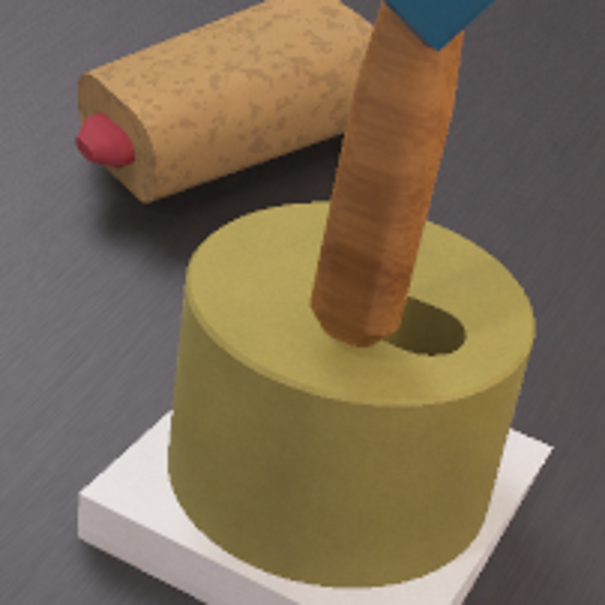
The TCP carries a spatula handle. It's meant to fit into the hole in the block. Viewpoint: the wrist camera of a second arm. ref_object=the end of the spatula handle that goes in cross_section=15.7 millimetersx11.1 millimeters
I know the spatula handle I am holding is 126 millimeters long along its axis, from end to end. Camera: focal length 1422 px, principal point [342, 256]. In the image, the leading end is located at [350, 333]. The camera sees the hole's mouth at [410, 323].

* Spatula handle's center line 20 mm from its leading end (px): [374, 227]
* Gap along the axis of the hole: 2.8 mm
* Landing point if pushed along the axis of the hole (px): [347, 347]

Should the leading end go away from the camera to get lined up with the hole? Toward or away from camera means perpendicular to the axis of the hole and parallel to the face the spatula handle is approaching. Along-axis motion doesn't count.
Yes

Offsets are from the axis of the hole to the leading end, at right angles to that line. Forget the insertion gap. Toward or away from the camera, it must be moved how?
Away from the camera

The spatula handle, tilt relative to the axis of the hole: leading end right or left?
Left

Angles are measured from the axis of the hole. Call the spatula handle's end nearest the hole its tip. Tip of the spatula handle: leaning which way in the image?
Left

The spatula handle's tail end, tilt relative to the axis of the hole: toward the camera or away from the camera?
Away

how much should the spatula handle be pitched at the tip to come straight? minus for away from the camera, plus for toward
-5.8°

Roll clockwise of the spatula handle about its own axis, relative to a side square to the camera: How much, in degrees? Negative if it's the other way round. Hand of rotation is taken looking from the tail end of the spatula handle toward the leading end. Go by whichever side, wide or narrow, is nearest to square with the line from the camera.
+17.2
